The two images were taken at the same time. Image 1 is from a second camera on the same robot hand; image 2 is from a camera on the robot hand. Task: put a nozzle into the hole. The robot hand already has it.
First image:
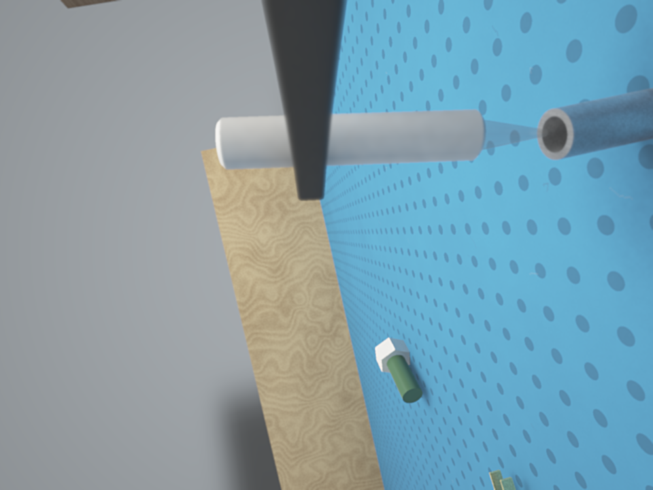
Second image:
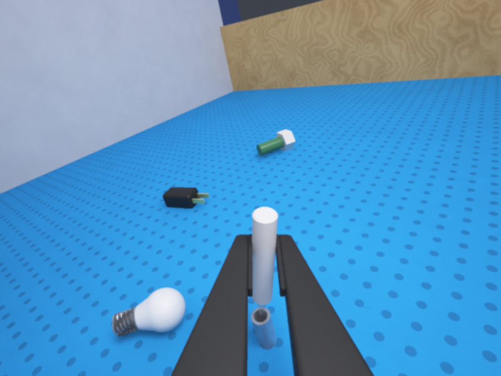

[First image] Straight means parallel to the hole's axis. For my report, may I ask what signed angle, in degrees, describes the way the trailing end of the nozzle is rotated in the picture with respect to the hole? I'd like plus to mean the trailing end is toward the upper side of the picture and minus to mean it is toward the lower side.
+10°

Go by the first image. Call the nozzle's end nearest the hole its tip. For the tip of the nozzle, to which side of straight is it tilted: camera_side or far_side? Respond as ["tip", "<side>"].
["tip", "camera_side"]

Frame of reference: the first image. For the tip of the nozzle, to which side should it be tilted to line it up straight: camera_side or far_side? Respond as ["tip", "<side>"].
["tip", "far_side"]

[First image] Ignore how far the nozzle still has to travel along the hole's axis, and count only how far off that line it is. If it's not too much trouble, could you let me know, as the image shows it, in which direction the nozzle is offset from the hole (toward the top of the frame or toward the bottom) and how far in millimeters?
Toward the top of the frame, 0.9 mm

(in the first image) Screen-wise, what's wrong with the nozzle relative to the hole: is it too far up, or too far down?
It's too far up on the screen.
